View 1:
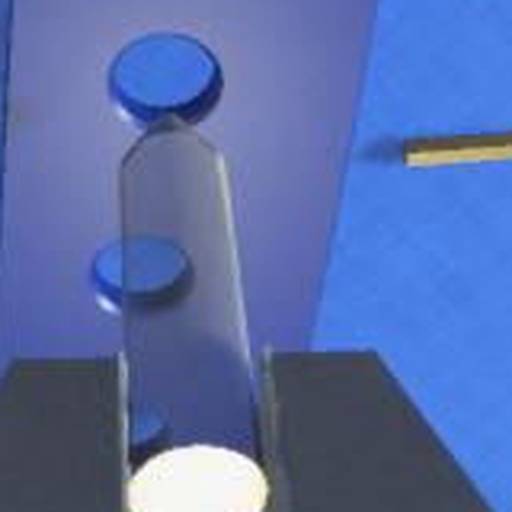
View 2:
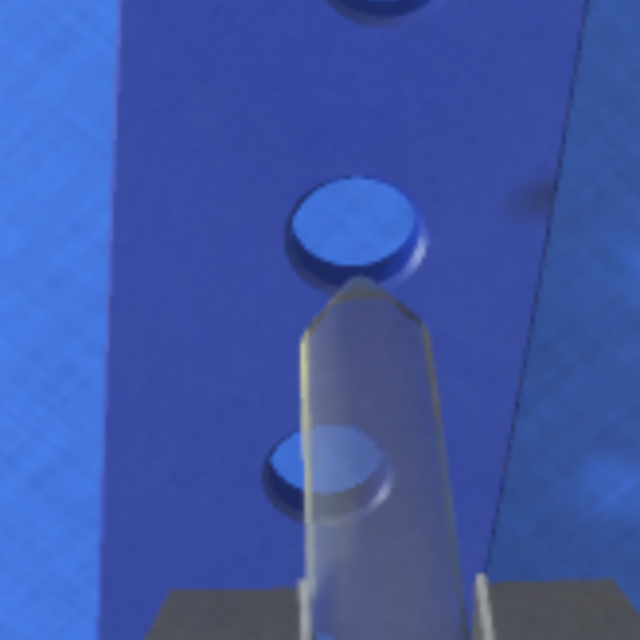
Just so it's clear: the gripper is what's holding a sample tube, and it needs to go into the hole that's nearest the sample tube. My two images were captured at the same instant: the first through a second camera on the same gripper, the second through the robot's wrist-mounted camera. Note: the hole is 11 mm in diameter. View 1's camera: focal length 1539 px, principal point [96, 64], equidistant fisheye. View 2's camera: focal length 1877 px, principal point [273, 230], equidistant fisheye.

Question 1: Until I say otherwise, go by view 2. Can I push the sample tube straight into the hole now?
Yes. It's lined up and straight, so slide it straight in.
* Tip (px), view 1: [167, 124]
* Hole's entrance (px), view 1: [165, 84]
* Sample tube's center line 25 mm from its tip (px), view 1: [180, 279]
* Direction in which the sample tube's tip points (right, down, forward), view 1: [-0.01, -0.51, 0.86]
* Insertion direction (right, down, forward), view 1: [-0.01, -0.51, 0.86]
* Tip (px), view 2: [360, 289]
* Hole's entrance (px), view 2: [355, 238]
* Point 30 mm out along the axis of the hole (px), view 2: [373, 451]
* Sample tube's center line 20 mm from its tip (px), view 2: [372, 435]
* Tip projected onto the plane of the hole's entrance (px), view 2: [356, 239]
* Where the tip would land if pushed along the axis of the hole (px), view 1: [164, 83]
